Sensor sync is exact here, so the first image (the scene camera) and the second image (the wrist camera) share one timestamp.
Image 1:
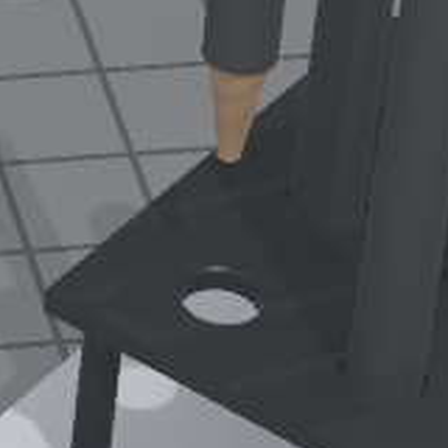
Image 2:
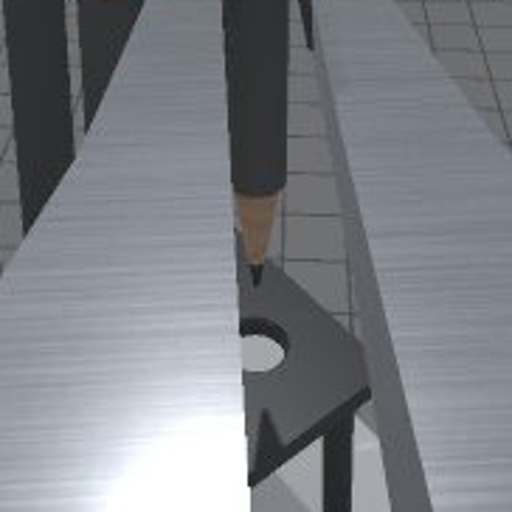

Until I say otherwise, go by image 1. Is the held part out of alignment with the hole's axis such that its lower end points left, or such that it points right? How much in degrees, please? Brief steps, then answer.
Lower end at (224, 188)
20 mm back along its center line: (239, 55)
If it were straight, that would be at (241, 57)
The difference has a component of 2.0 px left
At about 8.55 px/mm, that's 2.0 / 8.55 = 0.2 mm
Its top leans asin(0.2 / 20) = 1° that way, so its lower end points right
=> 1° right
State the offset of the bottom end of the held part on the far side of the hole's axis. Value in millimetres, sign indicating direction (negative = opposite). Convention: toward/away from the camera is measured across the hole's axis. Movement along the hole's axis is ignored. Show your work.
Image 1: lower end at (224, 188), hole at (222, 294)
Image 2: lower end at (256, 284), hole at (255, 343)
Let g be the gap along the axis, d the offset away from image 1's camera, and s the offset to the right in image 1
s ≈ -1.3 mm
In image 1 it looks 12.7 mm out along the axis: 0.77 g + 0.64 d = 12.7
In image 2 it looks 8.0 mm out along the axis: 0.69 g - 0.67 d + 0.27 s = 8.0
Solving: g = 14.5 mm, d = 2.4 mm
=> 2.4
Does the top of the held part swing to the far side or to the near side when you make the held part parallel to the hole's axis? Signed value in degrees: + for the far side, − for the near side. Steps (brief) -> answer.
If it were straight, the held part would be seen about 51° from end-on
It's seen about 53° from end-on
Its top leans 53 - 51 = 2° to the far side, so its lower end points to the near side
=> -2
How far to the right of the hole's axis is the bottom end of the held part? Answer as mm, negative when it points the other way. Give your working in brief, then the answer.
Lower end at (224, 188), hole at (222, 294)
Gap along the axis ≈ 14.5 mm
Pushed straight in, it lands at (213, 280)
Its miss has a component of 10.5 px left
Scale that way ≈ 8.31 px/mm
Offset = 10.5 / 8.31 = 1.3 mm
=> -1.3
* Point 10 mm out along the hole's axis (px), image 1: (230, 231)
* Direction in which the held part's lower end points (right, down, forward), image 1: [0.00, 0.83, 0.56]
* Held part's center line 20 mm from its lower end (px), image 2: (256, 178)
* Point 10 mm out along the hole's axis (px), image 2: (255, 293)
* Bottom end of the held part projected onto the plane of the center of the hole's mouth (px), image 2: (257, 357)
